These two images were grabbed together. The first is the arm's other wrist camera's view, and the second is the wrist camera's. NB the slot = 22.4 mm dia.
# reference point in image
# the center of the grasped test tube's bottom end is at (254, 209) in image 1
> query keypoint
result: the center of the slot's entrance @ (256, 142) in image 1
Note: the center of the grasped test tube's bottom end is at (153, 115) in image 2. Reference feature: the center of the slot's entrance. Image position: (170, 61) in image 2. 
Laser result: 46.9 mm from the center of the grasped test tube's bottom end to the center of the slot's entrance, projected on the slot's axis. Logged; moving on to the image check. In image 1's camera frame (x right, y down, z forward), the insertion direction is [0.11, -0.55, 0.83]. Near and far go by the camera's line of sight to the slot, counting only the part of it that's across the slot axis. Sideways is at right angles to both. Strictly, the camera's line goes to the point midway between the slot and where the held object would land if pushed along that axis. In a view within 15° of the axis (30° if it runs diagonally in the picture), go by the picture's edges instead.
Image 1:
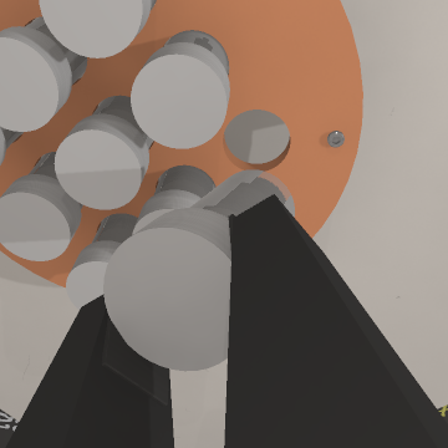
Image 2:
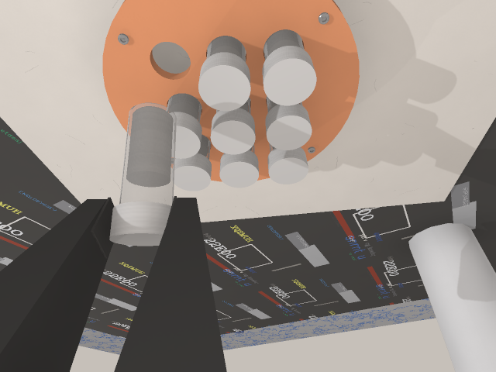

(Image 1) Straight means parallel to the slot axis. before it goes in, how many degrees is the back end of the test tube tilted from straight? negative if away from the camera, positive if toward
+14.3°
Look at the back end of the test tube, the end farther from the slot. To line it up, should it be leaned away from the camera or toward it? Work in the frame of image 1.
Away
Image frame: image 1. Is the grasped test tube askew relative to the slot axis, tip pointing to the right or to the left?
right
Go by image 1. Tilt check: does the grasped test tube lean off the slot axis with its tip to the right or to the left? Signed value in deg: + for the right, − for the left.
+12.2
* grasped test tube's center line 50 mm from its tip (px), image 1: (190, 282)
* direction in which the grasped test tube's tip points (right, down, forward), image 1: [0.31, -0.31, 0.90]
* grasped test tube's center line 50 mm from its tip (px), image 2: (145, 219)
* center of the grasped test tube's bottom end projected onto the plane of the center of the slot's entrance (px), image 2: (168, 63)
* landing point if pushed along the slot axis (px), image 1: (258, 137)
